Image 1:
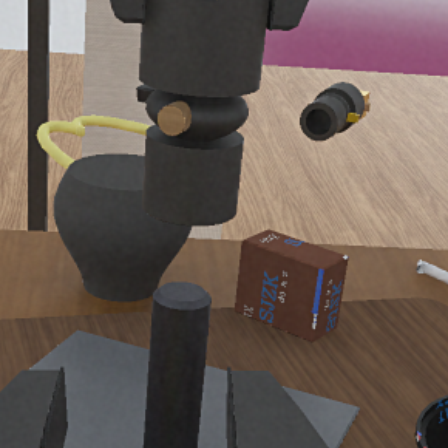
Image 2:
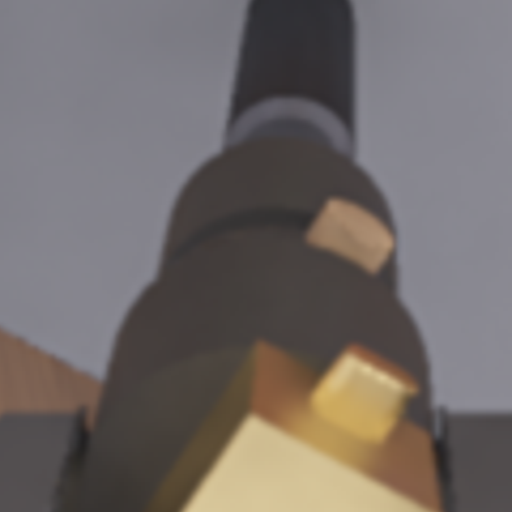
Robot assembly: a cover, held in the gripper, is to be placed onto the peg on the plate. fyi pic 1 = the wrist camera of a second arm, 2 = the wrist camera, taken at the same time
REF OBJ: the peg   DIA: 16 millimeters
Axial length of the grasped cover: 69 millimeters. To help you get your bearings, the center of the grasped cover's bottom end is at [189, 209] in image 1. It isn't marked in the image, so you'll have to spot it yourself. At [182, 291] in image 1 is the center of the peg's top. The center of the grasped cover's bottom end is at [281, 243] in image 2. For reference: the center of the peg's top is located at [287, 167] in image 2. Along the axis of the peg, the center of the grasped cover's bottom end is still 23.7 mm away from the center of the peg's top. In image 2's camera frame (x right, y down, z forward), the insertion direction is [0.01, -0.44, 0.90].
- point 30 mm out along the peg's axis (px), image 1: [191, 185]
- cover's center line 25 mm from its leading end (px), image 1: [196, 114]
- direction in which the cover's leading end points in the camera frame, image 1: [-0.07, 0.89, 0.46]
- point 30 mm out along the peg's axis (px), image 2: [278, 270]
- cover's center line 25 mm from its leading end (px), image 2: [273, 347]
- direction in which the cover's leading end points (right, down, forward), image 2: [0.01, -0.44, 0.90]
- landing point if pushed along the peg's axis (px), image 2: [288, 164]
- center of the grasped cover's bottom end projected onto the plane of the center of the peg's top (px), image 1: [182, 291]
